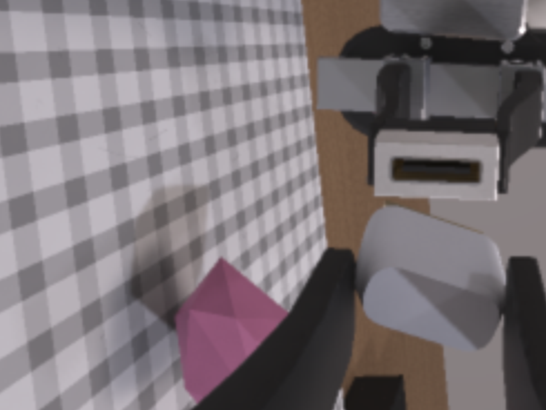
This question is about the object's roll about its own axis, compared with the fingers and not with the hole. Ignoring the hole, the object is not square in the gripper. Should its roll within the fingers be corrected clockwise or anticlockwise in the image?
Anticlockwise
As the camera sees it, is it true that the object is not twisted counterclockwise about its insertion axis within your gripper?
Yes
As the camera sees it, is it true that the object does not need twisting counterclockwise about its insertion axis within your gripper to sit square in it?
No
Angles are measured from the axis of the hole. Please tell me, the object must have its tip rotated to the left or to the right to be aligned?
To the right.
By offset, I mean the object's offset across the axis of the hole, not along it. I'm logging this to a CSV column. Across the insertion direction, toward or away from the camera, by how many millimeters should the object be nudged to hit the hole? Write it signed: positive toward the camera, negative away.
2.8
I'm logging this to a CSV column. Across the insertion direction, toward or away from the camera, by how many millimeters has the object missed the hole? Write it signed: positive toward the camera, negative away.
-2.8
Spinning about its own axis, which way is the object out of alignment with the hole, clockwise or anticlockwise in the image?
It's out clockwise.
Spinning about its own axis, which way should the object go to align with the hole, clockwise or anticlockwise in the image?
It should go anticlockwise.
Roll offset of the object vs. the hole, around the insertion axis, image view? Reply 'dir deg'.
cw 18
